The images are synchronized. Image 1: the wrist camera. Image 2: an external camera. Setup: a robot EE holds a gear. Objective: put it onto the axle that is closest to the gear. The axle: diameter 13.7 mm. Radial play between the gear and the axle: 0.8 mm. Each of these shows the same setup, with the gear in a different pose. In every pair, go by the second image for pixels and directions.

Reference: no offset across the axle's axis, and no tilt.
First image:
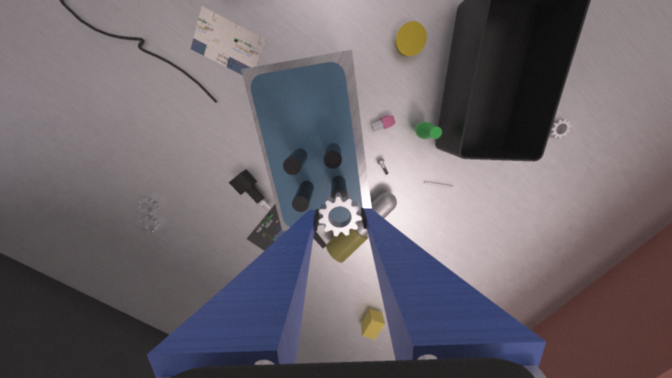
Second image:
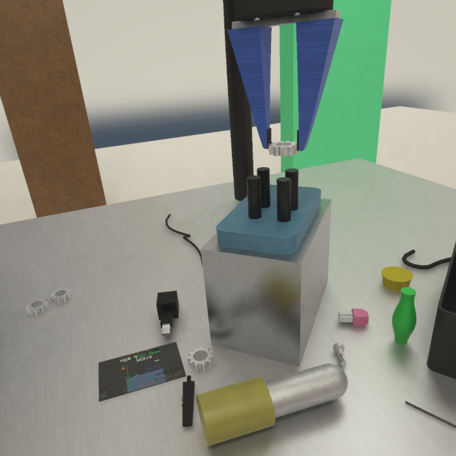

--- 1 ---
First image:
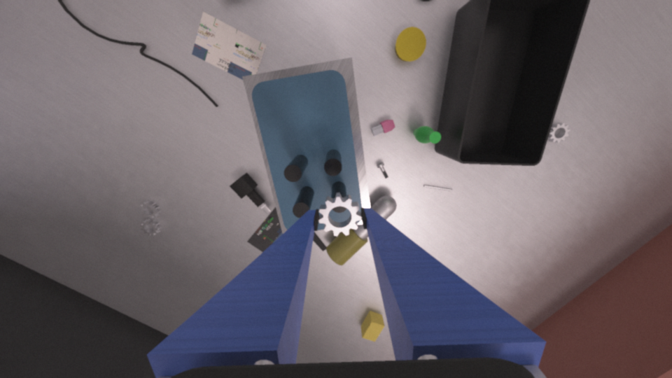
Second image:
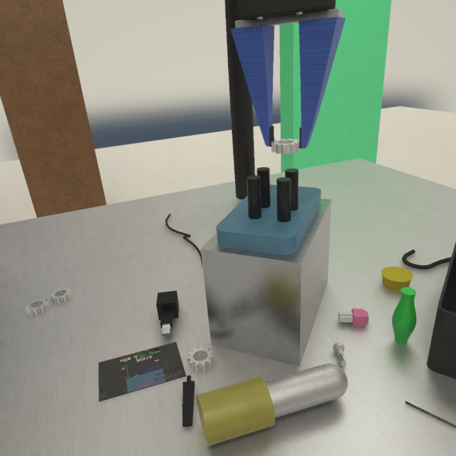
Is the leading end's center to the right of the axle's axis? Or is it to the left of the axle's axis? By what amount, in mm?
2 mm right
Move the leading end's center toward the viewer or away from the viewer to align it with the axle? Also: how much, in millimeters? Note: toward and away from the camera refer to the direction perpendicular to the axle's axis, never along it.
5 mm toward
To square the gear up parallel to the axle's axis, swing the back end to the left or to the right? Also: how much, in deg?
0°
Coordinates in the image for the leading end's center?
(286, 150)
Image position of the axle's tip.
(283, 179)

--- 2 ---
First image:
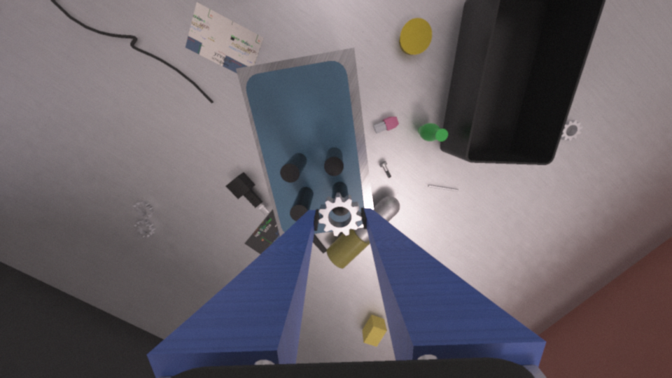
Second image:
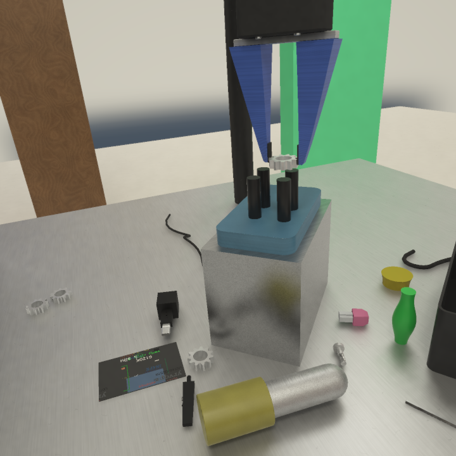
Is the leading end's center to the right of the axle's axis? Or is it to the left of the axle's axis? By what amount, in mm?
0 mm
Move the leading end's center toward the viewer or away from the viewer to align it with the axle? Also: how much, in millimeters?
2 mm toward
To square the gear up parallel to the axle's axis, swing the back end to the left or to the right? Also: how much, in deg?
1° right
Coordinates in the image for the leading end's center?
(283, 166)
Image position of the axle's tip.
(283, 179)

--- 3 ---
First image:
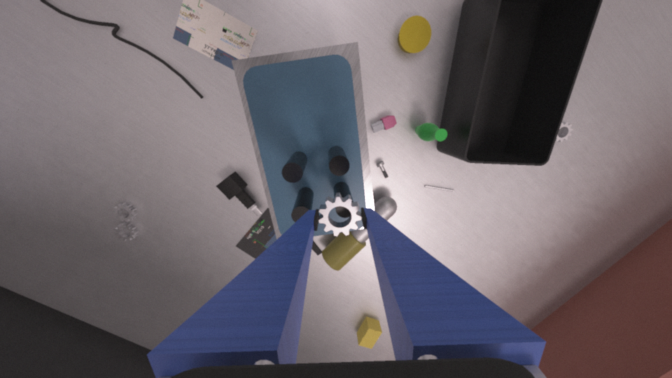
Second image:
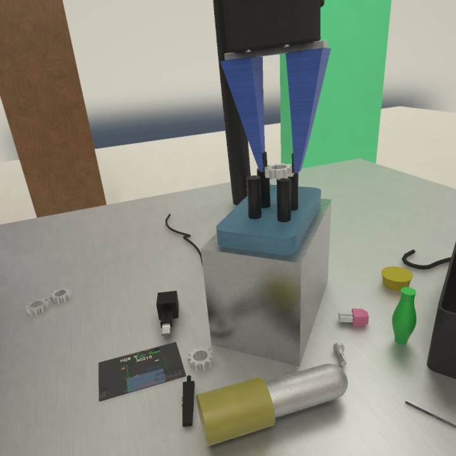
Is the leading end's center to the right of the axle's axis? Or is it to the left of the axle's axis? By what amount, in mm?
4 mm left
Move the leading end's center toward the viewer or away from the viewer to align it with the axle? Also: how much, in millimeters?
1 mm toward
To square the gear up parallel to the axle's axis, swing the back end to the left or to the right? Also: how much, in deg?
2° right
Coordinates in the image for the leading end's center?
(279, 175)
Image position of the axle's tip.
(283, 179)

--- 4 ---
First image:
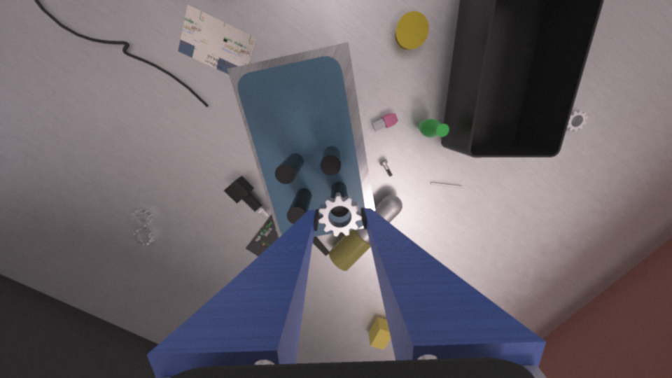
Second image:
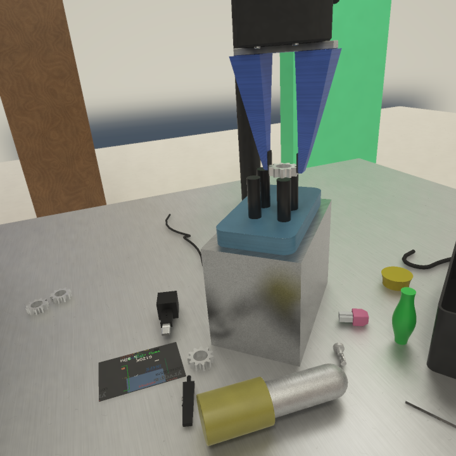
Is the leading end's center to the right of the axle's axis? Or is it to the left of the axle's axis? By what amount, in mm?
0 mm
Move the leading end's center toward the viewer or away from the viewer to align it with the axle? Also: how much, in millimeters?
1 mm away
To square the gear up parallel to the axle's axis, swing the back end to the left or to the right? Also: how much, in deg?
1° left
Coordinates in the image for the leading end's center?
(283, 174)
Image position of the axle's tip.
(283, 179)

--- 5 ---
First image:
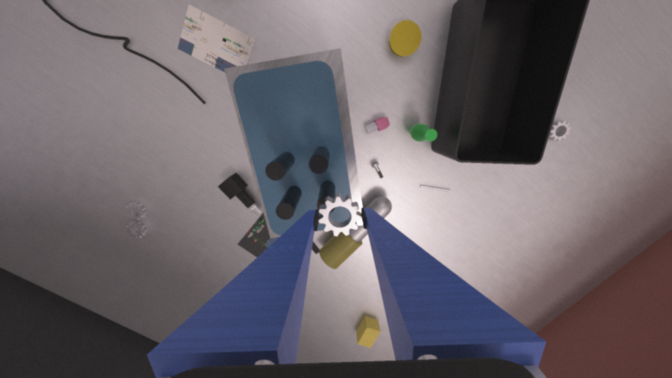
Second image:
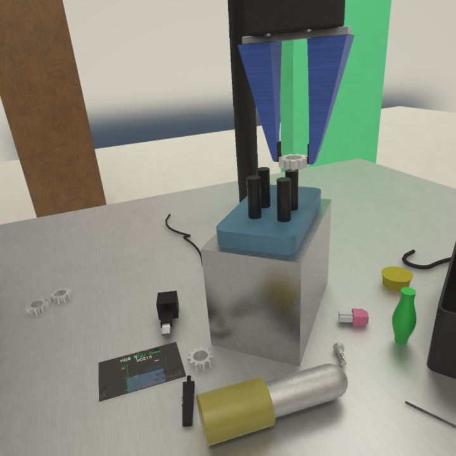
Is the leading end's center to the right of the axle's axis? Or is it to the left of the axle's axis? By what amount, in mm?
9 mm right
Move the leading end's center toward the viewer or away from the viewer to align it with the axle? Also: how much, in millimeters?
3 mm away
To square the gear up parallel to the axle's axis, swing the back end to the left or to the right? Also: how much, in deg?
0°
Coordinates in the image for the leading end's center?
(293, 166)
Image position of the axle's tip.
(283, 179)
